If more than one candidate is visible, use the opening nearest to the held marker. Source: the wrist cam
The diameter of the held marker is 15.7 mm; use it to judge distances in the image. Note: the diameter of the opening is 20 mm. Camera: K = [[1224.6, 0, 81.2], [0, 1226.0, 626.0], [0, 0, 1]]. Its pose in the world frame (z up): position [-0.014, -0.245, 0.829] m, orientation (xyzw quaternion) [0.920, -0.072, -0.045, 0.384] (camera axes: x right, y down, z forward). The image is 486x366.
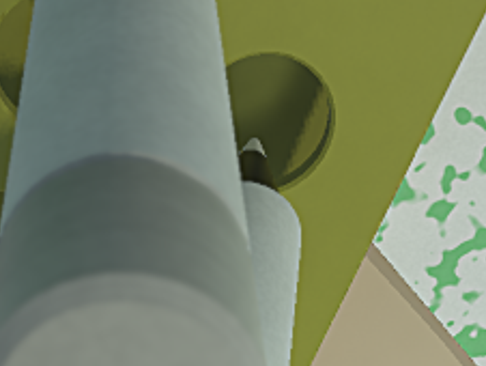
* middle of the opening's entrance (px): (261, 127)
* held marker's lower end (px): (254, 143)
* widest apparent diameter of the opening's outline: 145 px
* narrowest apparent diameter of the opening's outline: 131 px
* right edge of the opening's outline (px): (330, 109)
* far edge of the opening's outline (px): (271, 191)
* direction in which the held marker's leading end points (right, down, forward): [0.17, -0.76, 0.63]
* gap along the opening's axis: 5.5 mm
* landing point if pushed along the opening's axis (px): (251, 126)

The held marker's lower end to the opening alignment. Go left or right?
right

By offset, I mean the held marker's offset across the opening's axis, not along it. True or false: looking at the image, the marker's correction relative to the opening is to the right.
True

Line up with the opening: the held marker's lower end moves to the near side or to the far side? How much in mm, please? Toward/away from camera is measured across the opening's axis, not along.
far side, 0.4 mm

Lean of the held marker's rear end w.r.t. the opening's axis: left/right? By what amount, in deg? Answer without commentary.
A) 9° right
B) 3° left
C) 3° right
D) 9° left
D

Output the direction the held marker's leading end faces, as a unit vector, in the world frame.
[0.15, 0.06, -0.99]

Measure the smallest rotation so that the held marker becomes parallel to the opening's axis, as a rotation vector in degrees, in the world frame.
[-4, 9, 0]

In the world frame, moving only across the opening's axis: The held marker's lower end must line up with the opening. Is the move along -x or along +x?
+x

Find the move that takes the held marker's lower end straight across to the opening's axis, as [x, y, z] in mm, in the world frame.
[1.4, -0.3, 0.0]
